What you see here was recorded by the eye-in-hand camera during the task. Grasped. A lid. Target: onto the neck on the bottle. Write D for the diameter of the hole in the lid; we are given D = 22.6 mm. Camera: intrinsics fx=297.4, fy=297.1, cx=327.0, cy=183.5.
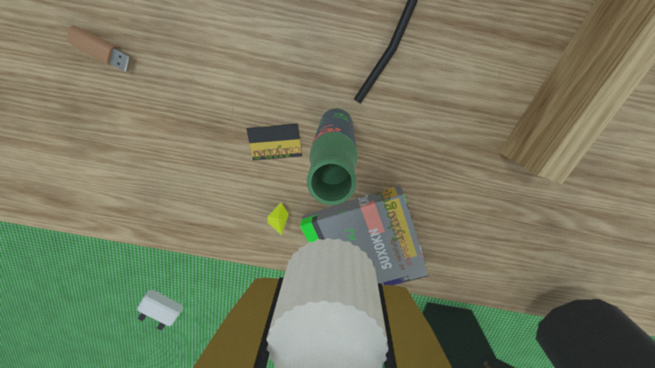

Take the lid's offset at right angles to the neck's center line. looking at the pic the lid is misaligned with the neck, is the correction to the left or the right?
to the left

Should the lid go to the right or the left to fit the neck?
It should go to the left.

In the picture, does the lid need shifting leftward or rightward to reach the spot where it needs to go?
It needs shifting leftward.

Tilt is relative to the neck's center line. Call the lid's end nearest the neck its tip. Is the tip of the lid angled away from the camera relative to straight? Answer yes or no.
yes

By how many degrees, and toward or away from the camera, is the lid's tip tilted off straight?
2 degrees, away from the camera.

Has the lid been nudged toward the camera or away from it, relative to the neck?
Away from it
